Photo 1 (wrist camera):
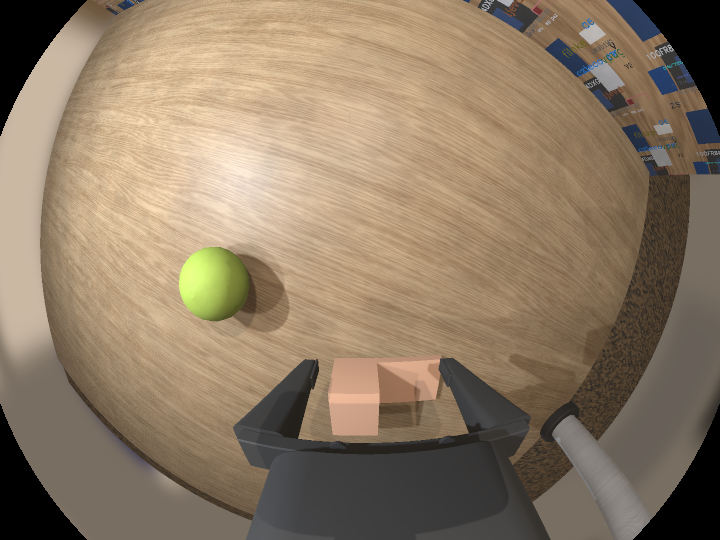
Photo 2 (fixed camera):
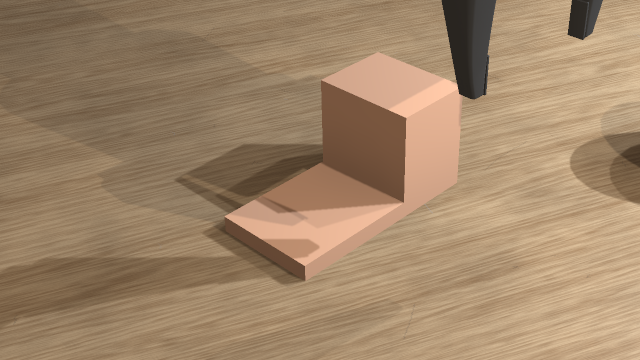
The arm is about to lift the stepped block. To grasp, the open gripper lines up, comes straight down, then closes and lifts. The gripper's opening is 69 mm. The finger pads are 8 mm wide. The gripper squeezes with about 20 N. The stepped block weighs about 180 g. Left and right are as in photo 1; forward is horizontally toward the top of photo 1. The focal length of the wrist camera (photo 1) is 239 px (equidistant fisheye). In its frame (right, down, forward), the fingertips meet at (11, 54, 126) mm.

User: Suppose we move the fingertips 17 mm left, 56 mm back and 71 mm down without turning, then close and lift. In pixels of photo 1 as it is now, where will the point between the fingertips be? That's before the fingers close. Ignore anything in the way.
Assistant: (355, 373)

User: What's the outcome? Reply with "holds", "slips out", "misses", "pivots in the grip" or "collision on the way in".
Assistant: misses
